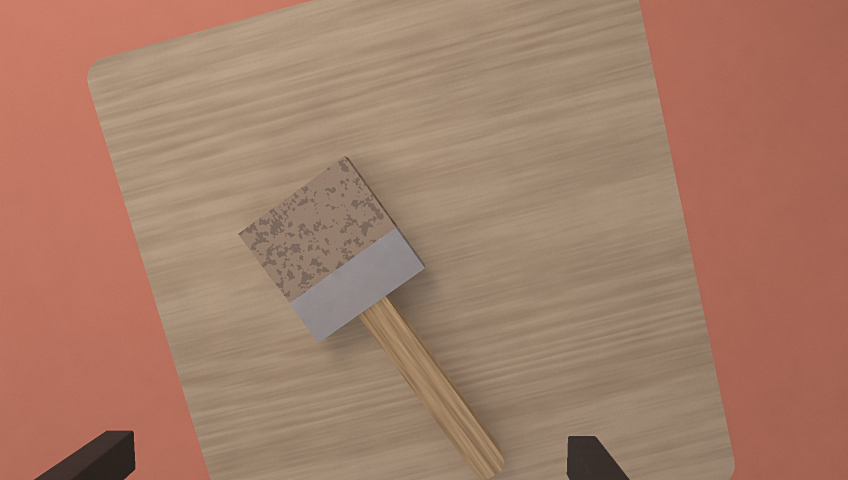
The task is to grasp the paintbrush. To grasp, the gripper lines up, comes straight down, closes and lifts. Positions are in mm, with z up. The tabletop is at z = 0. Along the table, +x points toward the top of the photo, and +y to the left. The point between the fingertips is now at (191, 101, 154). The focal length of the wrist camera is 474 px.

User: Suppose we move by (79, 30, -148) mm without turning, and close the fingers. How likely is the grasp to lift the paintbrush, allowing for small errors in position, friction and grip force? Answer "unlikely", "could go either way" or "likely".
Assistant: unlikely

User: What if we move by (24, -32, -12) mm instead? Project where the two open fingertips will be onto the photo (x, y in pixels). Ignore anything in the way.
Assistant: (285, 334) and (684, 337)

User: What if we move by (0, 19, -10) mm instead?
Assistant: (83, 429) and (479, 434)

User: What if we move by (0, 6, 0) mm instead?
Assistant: (108, 450) and (540, 455)

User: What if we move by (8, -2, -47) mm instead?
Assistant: (229, 349) and (532, 352)
